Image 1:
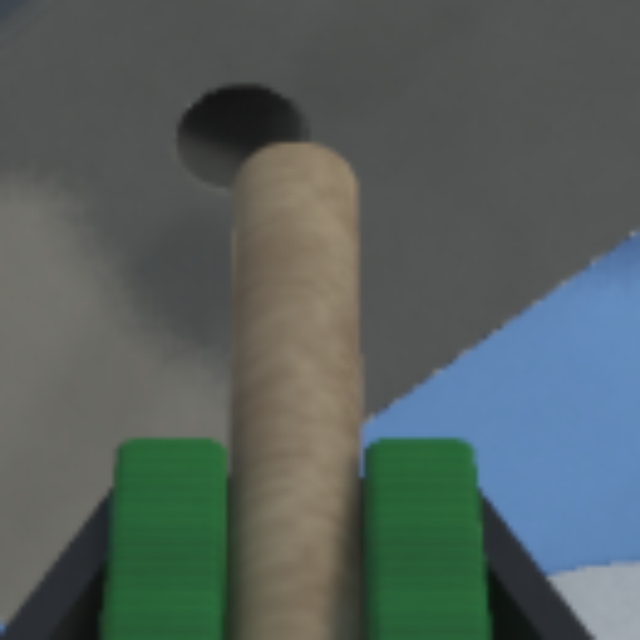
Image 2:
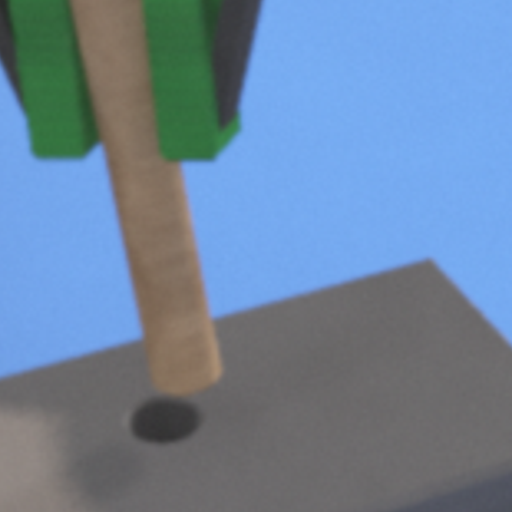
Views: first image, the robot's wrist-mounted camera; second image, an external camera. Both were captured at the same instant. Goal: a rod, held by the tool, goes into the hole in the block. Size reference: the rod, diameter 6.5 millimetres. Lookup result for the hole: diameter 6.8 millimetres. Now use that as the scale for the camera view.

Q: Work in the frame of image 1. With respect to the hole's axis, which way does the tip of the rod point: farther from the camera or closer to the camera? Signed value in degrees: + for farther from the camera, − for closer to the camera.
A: 1

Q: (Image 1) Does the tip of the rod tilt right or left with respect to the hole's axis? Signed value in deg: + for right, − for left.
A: 7

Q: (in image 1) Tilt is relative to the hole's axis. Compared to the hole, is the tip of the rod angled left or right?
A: Right.

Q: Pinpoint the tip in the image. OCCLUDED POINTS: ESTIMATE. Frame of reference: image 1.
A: (295, 185)

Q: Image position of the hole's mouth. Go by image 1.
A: (239, 141)

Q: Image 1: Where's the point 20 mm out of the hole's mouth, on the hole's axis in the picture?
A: (284, 378)

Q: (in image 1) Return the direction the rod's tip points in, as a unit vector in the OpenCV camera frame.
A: [0.00, -0.66, 0.75]

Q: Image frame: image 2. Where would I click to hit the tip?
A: (187, 379)

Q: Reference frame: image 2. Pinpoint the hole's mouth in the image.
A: (164, 419)

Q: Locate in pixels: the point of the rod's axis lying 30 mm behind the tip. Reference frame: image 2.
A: (129, 95)

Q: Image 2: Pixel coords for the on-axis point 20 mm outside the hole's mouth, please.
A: (152, 241)

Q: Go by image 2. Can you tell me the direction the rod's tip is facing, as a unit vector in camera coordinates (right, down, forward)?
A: [0.09, 0.81, 0.58]

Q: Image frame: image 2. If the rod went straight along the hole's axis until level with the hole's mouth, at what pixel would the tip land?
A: (189, 420)

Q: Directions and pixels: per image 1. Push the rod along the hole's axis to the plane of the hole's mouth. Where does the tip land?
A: (284, 132)
